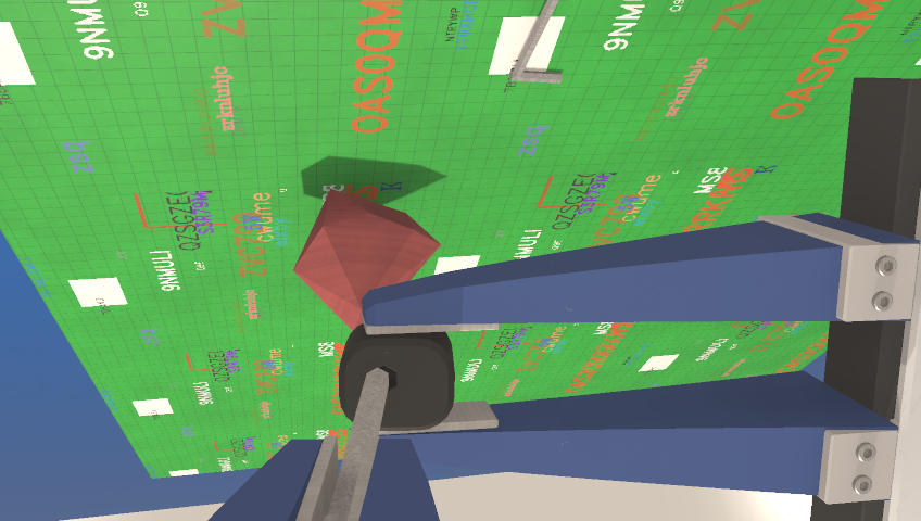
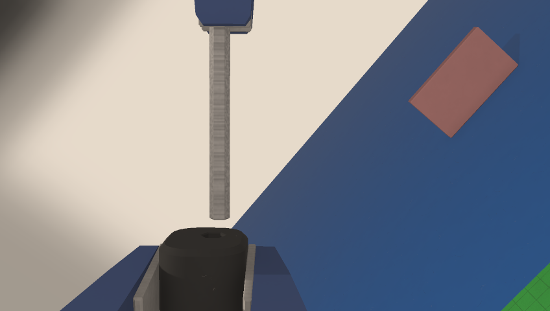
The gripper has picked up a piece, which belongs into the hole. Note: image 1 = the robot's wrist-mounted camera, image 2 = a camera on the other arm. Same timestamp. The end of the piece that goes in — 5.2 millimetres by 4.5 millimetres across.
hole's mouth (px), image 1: (383, 379)
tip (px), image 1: (377, 378)
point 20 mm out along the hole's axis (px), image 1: (379, 413)
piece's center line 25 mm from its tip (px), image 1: (366, 424)
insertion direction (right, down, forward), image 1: [-0.04, -0.21, 0.98]
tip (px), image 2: (219, 218)
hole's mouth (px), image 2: (213, 234)
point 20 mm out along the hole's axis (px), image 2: (213, 156)
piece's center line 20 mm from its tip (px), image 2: (219, 140)
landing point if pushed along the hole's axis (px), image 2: (219, 234)
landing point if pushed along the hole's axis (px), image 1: (378, 372)

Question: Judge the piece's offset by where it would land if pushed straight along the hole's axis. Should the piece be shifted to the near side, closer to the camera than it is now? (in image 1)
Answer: No

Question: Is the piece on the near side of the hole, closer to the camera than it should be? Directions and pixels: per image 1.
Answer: Yes

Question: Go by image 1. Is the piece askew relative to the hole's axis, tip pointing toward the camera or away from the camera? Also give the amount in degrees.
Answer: 0.4° toward

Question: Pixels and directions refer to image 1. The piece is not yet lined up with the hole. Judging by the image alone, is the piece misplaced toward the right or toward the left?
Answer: Toward the left

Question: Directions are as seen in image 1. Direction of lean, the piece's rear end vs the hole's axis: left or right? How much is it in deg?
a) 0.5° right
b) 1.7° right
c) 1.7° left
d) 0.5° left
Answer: c

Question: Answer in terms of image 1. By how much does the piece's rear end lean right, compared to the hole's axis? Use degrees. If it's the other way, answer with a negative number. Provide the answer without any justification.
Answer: -1.7

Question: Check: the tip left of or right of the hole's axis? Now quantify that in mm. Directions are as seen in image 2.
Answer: 1.6 mm right

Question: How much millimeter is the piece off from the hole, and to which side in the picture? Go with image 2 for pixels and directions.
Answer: 1.6 mm to the right
